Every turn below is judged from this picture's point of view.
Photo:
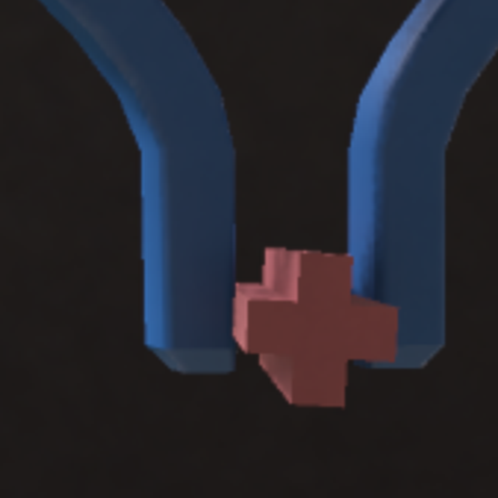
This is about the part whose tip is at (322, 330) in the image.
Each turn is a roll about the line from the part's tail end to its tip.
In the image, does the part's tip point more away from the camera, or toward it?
Toward
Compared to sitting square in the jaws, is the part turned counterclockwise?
No
